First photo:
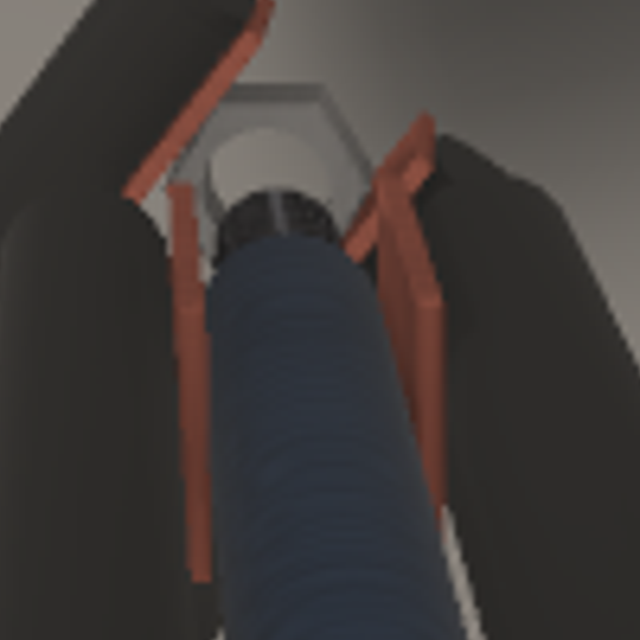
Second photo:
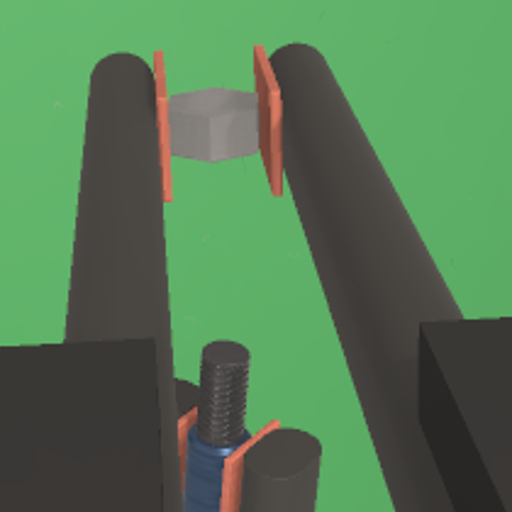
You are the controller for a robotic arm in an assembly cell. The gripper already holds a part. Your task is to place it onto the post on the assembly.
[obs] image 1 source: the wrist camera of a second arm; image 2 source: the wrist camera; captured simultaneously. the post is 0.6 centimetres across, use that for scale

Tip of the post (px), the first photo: (276, 247)
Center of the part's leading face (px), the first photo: (266, 191)
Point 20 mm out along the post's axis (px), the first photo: (257, 141)
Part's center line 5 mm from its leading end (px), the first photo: (272, 169)
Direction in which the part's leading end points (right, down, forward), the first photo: [-0.12, 0.28, -0.95]
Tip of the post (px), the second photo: (226, 351)
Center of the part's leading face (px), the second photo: (214, 146)
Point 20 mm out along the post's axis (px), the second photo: (238, 196)
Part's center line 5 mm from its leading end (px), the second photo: (213, 102)
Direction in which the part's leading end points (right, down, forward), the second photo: [0.05, 0.95, 0.30]
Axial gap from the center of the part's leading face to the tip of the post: 27.3 mm
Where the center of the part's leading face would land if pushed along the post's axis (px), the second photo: (199, 365)
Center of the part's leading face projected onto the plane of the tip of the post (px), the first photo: (292, 342)
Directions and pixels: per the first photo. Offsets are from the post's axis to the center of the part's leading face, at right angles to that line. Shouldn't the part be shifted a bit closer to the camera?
Yes
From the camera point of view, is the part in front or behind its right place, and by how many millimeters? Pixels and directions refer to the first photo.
Behind, 4.6 mm
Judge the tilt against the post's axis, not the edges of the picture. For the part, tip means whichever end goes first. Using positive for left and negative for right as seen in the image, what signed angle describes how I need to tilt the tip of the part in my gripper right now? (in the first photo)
-6°
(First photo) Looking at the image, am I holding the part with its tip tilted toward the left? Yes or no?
Yes
